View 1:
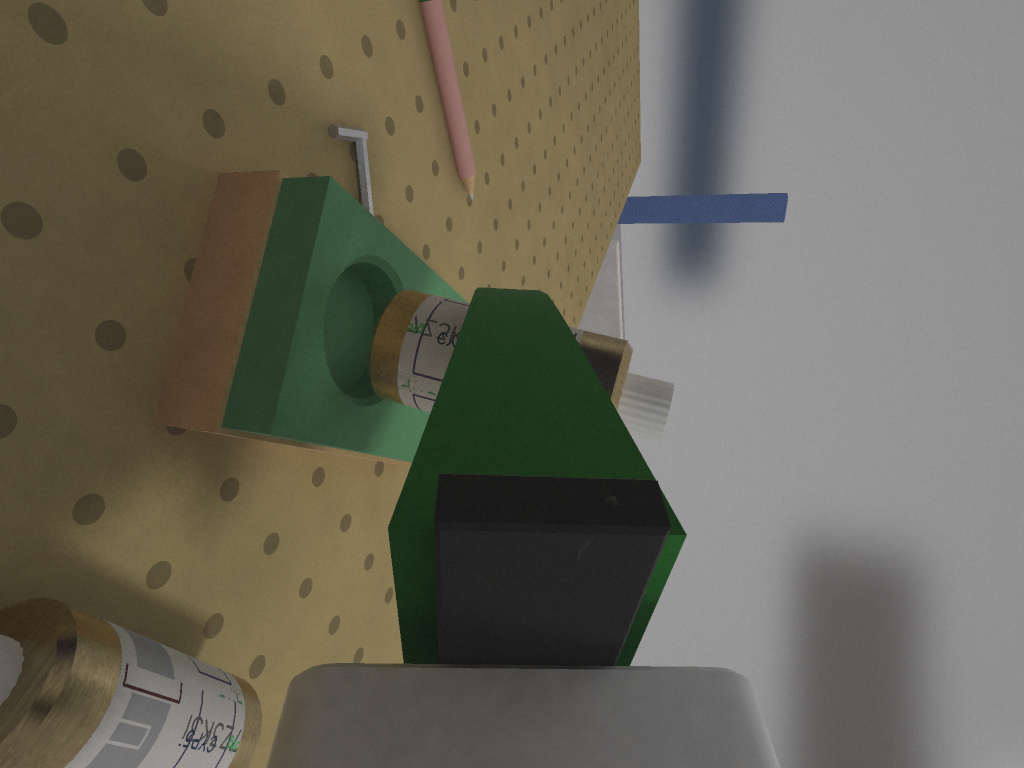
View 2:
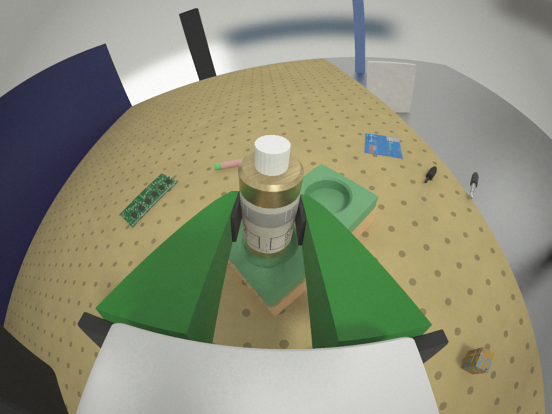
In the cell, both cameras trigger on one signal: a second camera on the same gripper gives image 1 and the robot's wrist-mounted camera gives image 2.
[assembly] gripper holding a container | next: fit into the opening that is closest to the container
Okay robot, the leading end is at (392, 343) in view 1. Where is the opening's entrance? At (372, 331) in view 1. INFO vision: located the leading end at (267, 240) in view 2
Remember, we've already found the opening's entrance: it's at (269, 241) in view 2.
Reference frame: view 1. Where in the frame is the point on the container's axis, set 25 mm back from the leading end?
(474, 364)
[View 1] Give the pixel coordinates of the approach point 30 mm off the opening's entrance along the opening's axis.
(464, 337)
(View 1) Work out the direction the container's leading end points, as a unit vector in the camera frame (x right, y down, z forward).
[-0.95, -0.25, 0.20]
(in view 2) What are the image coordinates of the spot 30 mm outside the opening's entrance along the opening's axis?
(261, 216)
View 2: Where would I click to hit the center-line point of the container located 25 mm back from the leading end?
(268, 218)
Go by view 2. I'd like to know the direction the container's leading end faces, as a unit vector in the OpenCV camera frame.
[-0.06, 0.66, 0.75]
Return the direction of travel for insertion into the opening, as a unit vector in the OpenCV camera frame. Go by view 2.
[0.15, 0.65, 0.75]
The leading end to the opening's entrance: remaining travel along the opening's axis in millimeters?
10 mm
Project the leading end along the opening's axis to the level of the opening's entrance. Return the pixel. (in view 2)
(269, 247)
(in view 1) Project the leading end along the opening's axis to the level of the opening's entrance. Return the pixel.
(363, 341)
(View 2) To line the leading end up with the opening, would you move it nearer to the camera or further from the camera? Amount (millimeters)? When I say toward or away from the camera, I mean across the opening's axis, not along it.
5 mm further
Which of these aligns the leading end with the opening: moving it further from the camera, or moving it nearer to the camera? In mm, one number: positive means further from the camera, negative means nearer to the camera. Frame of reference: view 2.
5
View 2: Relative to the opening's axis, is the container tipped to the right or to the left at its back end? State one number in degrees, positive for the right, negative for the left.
12
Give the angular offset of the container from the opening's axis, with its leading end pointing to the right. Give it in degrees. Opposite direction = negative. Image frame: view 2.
-12
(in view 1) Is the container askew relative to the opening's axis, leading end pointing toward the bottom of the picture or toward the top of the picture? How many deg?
10 degrees up
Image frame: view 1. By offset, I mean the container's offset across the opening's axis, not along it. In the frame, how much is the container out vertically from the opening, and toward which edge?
3 mm, toward the bottom edge
